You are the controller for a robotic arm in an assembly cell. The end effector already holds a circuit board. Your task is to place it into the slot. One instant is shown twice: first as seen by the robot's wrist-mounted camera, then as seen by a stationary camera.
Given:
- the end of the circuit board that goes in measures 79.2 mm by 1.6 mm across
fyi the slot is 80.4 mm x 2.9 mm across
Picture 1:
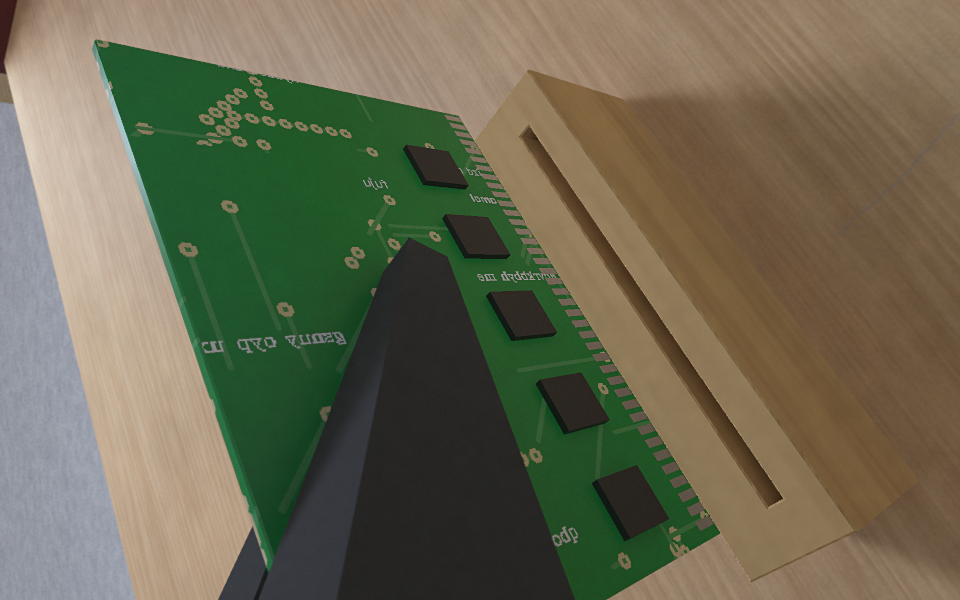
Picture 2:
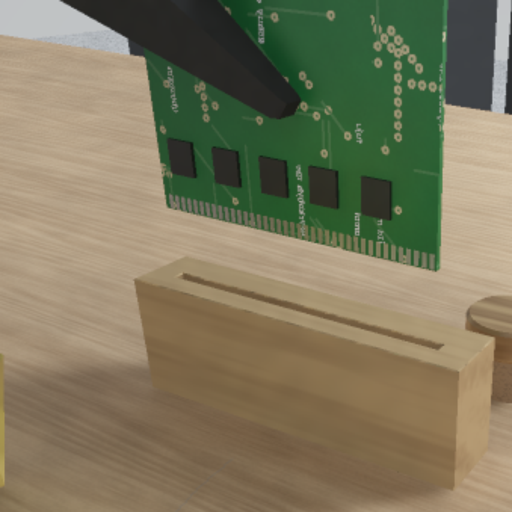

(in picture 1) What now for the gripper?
It's lined up and straight, so push it straight in.
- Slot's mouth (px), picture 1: [632, 292]
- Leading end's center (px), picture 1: [567, 296]
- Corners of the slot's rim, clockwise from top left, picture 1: [530, 128], [780, 495], [765, 503], [521, 138]
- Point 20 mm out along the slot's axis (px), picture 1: [562, 295]
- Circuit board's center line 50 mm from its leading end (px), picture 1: [271, 310]
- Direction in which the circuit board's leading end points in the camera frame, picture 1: [0.70, -0.03, 0.71]
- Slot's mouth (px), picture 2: [300, 308]
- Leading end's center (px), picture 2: [293, 236]
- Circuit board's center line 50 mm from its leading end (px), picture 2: [278, 11]
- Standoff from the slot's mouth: 19.1 mm
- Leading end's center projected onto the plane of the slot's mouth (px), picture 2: [298, 308]
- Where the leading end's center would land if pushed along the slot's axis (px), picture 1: [634, 293]
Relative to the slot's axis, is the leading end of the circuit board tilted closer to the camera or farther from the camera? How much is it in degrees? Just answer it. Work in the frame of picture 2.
0°
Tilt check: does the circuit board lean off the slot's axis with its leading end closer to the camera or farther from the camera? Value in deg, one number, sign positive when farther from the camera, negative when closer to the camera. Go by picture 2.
0
